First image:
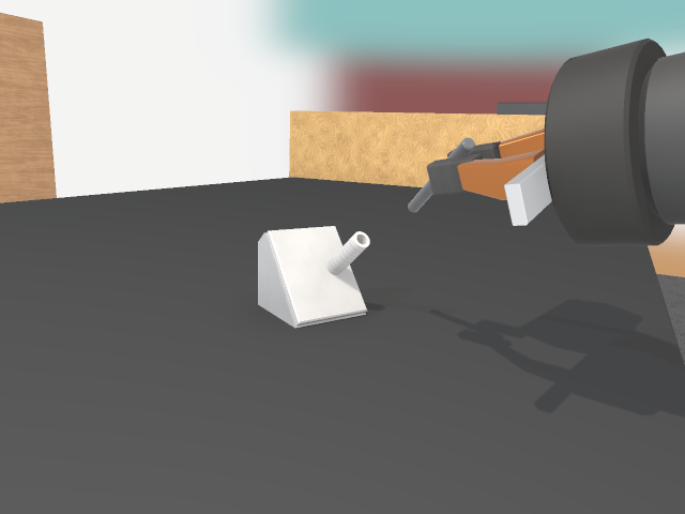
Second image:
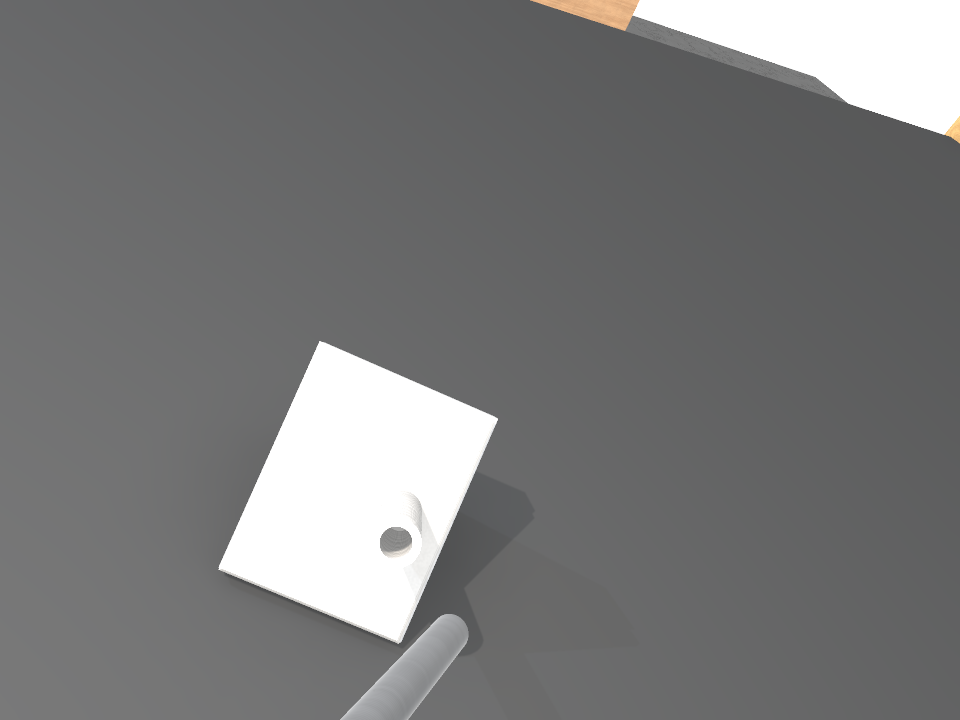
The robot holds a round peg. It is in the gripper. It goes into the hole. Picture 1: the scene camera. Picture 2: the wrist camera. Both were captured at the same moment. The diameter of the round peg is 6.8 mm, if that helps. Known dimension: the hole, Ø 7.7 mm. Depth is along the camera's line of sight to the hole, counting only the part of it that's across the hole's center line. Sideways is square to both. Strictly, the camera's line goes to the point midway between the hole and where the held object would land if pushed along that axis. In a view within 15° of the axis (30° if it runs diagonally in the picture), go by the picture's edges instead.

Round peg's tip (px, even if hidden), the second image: (451, 631)
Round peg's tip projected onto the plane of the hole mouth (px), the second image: (445, 572)
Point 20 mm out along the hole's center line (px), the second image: (392, 565)
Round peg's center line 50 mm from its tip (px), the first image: (446, 169)
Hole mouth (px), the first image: (361, 239)
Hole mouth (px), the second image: (396, 543)
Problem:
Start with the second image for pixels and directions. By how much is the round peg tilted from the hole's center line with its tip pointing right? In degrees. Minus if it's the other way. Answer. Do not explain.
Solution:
18
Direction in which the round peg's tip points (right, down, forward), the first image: [-0.24, 0.32, 0.92]
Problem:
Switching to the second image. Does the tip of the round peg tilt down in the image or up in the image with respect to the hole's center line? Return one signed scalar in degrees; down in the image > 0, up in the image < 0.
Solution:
1
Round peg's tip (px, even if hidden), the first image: (412, 208)
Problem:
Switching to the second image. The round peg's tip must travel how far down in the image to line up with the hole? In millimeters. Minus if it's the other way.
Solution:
-7
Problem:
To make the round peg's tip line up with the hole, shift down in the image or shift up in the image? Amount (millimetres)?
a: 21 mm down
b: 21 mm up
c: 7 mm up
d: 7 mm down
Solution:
c
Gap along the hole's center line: 40 mm
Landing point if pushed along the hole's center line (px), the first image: (379, 240)
